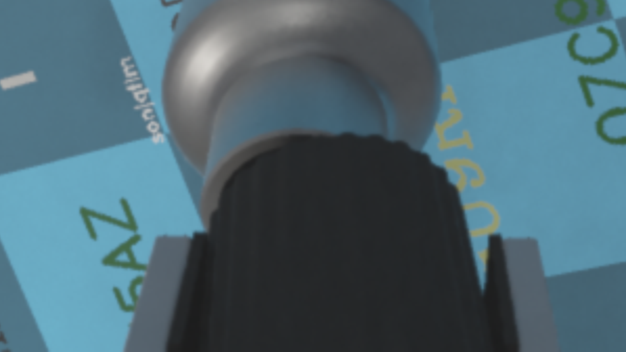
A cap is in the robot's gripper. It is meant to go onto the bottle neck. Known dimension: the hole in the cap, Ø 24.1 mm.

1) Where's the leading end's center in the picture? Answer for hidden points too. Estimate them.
(337, 233)

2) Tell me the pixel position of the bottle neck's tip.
(297, 209)

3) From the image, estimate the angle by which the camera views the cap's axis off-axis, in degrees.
47°

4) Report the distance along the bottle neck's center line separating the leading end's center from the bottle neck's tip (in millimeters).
3.7 mm

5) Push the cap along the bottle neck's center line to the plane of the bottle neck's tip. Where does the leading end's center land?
(337, 209)

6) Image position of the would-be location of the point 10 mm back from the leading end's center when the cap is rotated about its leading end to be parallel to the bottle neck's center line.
(337, 305)

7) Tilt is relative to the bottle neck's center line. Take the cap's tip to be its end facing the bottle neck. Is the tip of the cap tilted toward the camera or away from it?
toward

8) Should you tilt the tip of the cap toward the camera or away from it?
away

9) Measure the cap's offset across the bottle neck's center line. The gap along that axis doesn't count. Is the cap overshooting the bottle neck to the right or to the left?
right

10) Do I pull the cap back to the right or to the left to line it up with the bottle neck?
left

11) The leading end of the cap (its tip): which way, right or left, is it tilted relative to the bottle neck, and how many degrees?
Left, 3°

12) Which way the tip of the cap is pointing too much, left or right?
It points too much to the left.
